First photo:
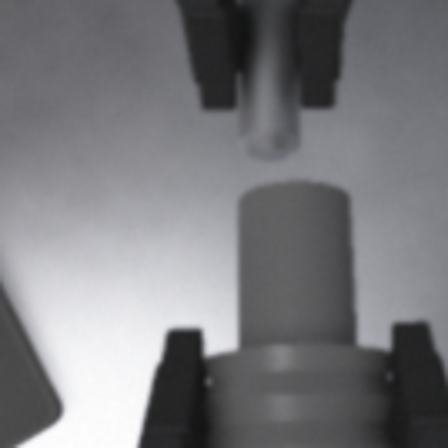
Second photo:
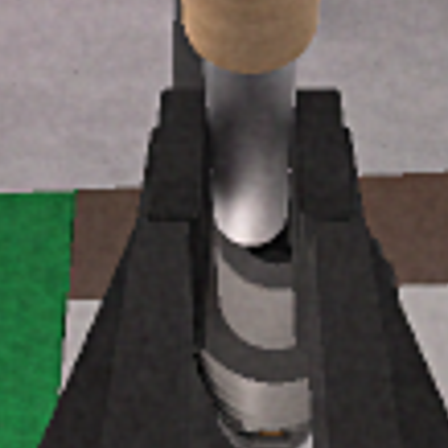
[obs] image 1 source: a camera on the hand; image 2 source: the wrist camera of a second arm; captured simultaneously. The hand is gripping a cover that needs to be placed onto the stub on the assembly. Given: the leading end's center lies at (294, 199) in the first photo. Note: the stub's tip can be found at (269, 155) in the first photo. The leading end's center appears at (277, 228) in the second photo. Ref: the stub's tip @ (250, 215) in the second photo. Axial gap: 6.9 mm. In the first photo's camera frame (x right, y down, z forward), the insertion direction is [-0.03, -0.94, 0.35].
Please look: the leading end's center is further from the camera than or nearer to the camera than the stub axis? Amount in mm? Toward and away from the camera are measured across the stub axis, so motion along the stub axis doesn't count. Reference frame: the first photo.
1.1 mm further
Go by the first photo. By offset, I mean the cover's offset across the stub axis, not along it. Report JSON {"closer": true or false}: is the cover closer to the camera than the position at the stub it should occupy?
{"closer": false}
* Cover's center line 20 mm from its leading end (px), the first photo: (297, 330)
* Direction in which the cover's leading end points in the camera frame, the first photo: [-0.03, -0.94, 0.35]
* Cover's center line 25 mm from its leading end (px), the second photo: (273, 294)
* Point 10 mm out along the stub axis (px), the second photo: (250, 245)
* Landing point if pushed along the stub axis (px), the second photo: (278, 206)
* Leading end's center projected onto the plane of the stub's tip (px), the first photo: (293, 157)
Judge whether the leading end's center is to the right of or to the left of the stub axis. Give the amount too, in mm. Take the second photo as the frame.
3.6 mm right
